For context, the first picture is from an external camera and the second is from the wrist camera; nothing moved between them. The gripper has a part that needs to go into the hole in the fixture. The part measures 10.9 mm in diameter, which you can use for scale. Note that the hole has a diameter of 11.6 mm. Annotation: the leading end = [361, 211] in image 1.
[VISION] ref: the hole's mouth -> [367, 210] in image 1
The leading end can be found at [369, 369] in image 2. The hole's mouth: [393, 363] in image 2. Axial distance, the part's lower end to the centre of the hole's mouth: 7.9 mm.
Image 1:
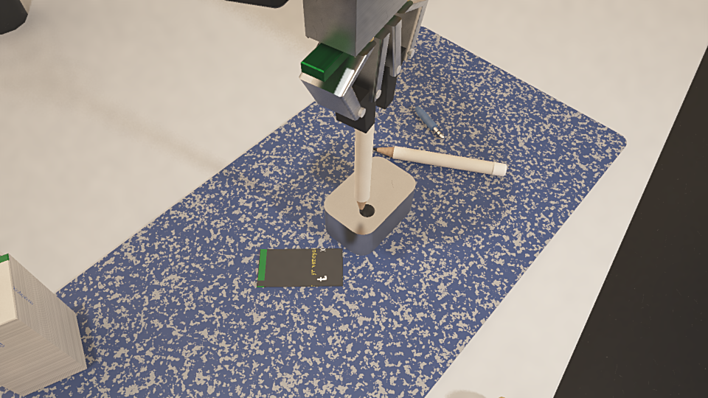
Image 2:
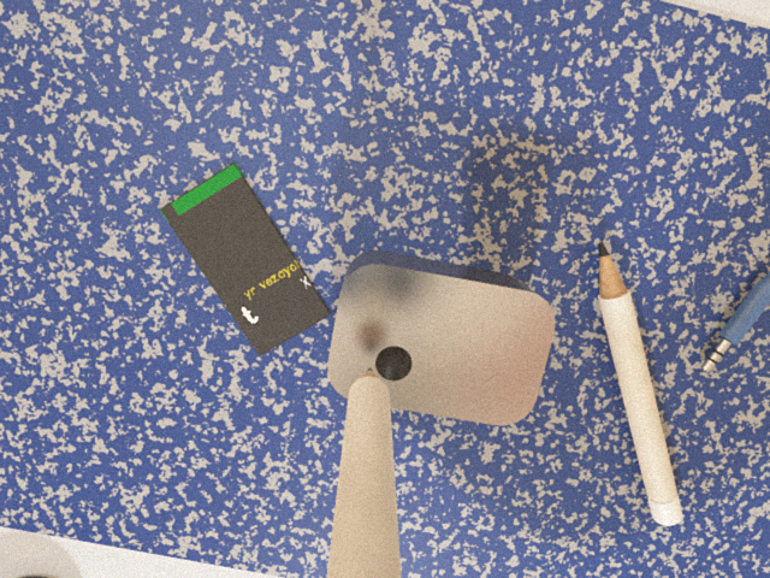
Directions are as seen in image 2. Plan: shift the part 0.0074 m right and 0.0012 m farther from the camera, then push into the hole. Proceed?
Yes. It's already straight, so go ahead.
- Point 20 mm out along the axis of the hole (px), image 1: [367, 195]
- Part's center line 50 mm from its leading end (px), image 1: [362, 168]
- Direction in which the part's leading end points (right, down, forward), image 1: [-0.01, 0.57, 0.82]
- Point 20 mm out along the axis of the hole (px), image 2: [396, 388]
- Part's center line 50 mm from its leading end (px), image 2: [367, 453]
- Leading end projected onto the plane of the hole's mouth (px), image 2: [370, 360]
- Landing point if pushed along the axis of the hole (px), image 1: [360, 217]
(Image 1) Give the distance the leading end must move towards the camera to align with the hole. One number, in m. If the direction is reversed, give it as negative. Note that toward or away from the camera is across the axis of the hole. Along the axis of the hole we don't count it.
-0.0062
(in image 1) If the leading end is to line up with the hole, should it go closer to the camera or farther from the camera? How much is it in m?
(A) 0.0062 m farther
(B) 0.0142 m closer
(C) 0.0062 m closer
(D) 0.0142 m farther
A
